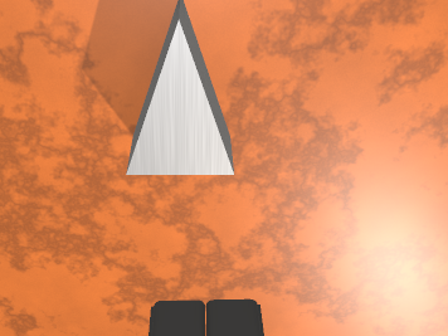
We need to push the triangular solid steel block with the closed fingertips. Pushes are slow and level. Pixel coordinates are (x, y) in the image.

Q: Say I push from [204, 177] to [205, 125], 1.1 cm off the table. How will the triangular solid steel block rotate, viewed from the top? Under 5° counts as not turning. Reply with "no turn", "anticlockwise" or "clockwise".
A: anticlockwise
